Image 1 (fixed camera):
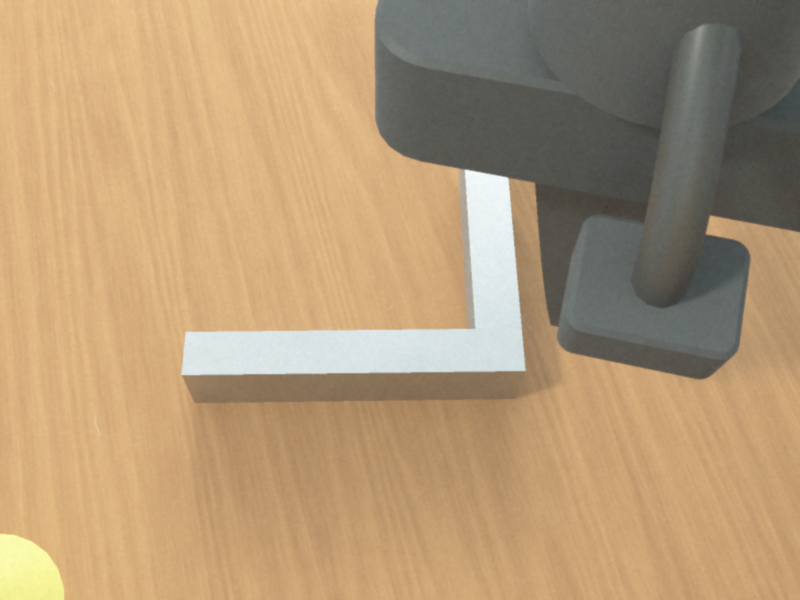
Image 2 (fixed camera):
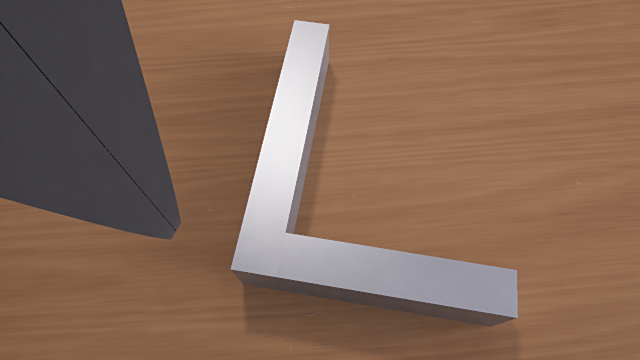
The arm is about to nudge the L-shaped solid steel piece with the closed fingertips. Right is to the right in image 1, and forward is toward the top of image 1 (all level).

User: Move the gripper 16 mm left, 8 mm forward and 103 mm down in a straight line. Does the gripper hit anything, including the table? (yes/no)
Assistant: yes
